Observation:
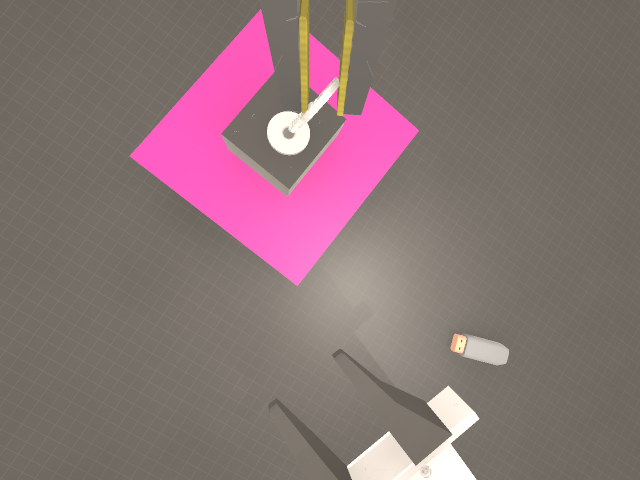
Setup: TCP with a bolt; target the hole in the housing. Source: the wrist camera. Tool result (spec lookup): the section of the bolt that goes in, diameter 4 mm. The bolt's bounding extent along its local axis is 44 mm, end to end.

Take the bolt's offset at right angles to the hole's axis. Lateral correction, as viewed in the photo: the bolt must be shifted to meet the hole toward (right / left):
Left
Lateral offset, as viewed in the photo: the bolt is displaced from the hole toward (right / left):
Right
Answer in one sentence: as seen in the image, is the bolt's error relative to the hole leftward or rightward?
Its error is rightward.
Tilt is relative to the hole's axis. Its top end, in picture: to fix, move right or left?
left
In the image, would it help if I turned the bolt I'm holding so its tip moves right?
Yes
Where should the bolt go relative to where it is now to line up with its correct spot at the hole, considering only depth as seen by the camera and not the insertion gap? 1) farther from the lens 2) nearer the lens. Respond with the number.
2
